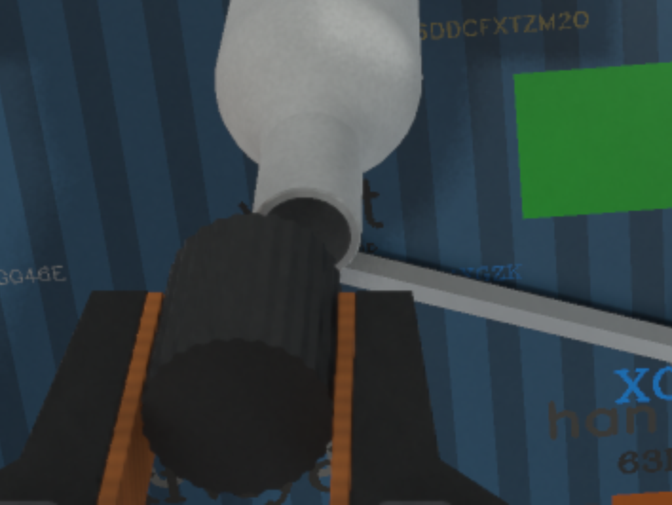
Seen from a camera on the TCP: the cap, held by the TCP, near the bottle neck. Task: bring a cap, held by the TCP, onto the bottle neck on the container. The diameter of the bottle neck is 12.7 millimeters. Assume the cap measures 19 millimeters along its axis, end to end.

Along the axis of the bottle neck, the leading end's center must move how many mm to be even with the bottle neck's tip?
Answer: 10.6 mm

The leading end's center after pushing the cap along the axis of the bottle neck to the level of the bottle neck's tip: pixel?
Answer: (263, 225)

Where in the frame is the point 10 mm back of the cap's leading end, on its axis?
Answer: (246, 350)

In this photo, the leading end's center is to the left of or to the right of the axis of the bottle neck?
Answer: Left

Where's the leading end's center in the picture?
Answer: (255, 285)

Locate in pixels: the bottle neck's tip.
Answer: (305, 236)

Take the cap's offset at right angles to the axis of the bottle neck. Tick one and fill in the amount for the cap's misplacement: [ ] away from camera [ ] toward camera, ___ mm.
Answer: Toward camera, 0.9 mm

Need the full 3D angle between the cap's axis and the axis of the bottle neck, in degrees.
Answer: 0°
